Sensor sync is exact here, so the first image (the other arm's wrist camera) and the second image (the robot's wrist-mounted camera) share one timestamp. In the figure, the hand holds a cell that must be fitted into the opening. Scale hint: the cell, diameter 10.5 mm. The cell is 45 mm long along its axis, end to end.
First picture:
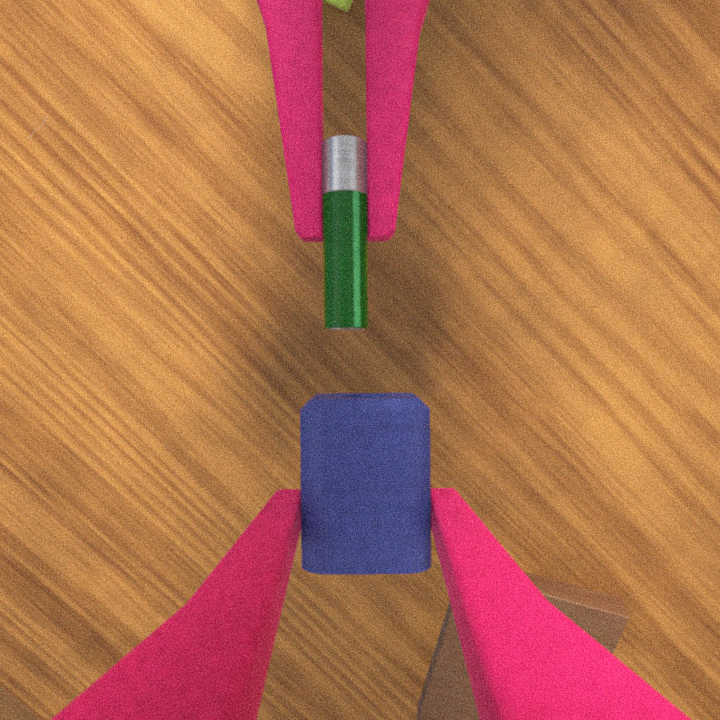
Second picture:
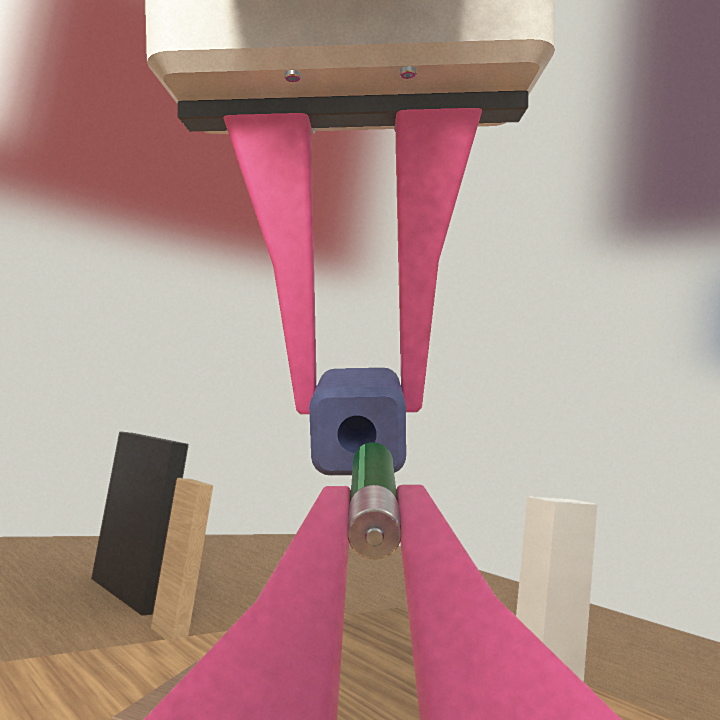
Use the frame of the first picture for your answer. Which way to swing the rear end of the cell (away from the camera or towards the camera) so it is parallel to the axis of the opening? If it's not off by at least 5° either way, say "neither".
neither
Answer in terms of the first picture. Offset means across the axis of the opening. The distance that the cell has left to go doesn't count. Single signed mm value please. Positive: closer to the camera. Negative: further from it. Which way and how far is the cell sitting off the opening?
-3.0
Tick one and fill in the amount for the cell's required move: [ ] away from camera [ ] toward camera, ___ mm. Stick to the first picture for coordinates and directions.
Toward camera, 3.0 mm
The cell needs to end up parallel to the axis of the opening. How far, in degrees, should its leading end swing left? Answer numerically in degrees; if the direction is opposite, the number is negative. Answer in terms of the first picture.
0
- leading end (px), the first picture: (346, 329)
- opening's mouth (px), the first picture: (365, 395)
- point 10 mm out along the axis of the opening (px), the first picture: (365, 352)
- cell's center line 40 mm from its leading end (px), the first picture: (344, 159)
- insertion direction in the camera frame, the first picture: [0.01, 1.00, 0.00]
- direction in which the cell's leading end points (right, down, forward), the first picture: [0.01, 1.00, 0.00]
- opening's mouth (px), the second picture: (357, 434)
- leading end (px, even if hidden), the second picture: (372, 461)
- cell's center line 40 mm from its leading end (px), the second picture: (374, 525)
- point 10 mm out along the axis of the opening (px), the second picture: (356, 444)
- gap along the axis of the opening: 15.5 mm
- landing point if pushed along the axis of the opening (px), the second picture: (372, 443)
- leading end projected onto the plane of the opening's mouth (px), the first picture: (346, 395)
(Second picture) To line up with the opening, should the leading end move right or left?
left
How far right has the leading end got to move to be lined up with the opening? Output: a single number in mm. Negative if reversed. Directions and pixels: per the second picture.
-4.6
